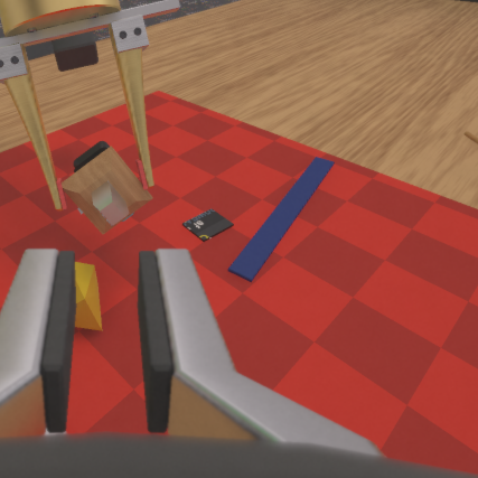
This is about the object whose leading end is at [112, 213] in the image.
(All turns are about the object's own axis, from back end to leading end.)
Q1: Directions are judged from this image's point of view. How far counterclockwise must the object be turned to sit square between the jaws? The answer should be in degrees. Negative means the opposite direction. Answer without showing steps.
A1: -25
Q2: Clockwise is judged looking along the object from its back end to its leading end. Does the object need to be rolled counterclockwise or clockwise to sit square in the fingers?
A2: counterclockwise
